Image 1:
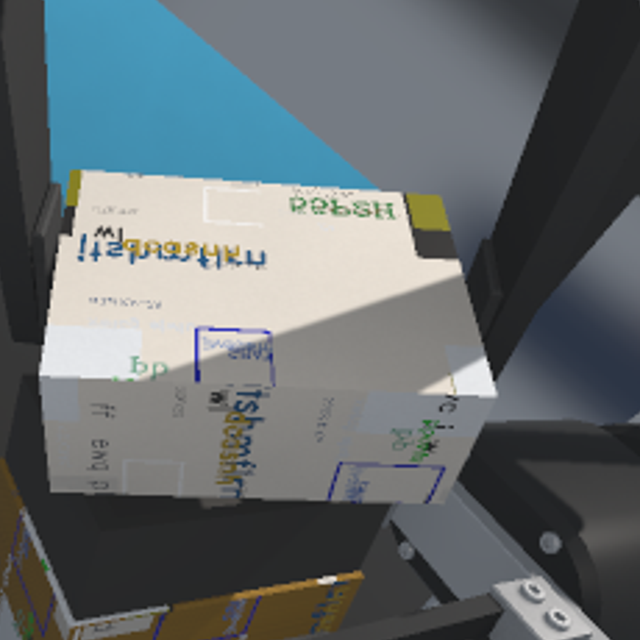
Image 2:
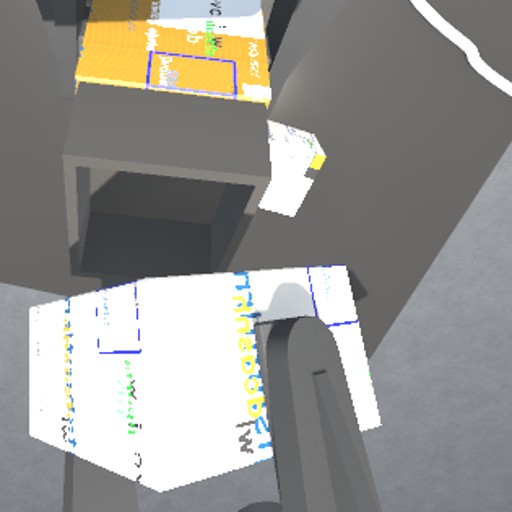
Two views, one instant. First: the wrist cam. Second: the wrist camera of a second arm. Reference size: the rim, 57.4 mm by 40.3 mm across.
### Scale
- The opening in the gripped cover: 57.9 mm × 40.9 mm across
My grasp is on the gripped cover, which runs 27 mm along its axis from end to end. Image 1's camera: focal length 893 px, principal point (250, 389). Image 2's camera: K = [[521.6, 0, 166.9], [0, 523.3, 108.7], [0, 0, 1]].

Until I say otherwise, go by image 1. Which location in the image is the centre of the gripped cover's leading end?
(246, 391)
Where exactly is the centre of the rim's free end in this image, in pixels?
(211, 436)
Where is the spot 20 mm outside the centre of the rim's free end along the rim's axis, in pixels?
(244, 341)
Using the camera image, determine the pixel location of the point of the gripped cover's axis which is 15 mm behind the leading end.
(257, 329)
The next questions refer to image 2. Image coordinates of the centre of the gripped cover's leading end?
(168, 288)
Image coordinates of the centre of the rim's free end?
(154, 235)
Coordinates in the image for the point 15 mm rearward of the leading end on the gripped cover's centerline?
(176, 365)
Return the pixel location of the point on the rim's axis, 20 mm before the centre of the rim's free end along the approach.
(147, 323)
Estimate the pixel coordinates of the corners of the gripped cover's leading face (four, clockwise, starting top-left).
(28, 307), (142, 278), (345, 264), (182, 293)
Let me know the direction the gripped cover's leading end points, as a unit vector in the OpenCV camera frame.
[-0.11, -0.92, 0.37]
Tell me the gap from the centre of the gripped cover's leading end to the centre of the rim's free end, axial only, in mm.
12.5 mm
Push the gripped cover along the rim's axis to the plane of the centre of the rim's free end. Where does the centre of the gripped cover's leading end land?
(171, 234)
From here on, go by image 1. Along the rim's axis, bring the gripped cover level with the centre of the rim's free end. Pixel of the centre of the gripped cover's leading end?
(225, 449)
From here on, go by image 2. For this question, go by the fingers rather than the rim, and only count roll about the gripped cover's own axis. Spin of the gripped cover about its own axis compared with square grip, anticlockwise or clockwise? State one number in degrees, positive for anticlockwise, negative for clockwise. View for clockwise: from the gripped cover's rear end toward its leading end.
6
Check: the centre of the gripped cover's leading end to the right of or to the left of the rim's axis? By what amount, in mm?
right, 3.9 mm
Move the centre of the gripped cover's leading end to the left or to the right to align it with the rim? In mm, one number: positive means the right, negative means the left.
-3.9
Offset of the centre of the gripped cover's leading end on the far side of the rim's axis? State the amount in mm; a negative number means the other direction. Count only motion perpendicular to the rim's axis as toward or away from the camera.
-0.7
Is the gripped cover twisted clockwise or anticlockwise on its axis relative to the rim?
clockwise
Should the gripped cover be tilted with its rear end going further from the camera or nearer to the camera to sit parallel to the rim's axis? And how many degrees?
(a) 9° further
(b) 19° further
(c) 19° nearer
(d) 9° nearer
c
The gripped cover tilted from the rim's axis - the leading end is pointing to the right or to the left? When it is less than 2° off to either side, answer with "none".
left
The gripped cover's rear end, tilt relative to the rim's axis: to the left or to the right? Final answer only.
right
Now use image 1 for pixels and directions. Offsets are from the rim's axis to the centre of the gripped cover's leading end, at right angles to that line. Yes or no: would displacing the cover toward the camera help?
No
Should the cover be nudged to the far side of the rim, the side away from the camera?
Yes
